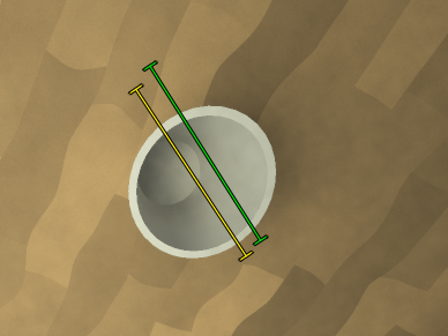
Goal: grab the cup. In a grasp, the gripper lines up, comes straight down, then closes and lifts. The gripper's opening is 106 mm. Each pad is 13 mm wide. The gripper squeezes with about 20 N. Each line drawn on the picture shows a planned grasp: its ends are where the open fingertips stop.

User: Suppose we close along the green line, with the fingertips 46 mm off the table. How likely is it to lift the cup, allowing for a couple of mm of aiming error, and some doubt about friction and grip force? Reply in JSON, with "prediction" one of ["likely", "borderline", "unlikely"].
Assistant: {"prediction": "likely"}
